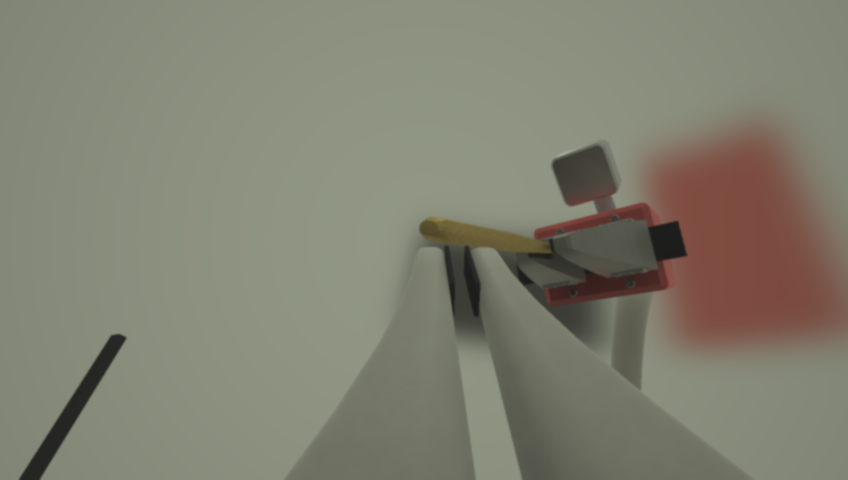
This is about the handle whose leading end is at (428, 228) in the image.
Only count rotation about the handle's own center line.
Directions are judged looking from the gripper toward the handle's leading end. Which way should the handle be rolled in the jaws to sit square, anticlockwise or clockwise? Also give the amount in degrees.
21° clockwise

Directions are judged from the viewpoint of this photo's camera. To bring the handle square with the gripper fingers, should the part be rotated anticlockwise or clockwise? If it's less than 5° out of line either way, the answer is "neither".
Anticlockwise

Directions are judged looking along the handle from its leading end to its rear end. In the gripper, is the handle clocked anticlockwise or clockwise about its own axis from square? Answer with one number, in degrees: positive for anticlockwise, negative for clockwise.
-21

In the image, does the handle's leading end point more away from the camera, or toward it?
Toward

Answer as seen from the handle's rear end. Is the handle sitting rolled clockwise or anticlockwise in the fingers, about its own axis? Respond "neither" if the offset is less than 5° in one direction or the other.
Anticlockwise
